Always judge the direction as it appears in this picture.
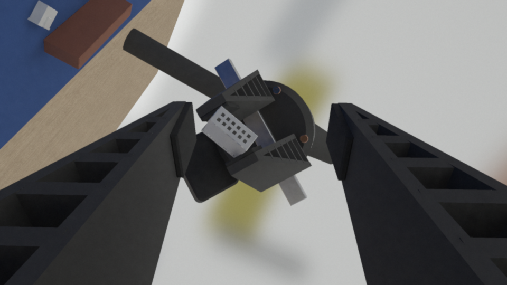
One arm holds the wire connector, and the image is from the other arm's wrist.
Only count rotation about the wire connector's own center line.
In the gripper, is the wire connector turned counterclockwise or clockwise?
Counterclockwise

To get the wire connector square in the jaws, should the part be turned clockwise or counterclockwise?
Clockwise
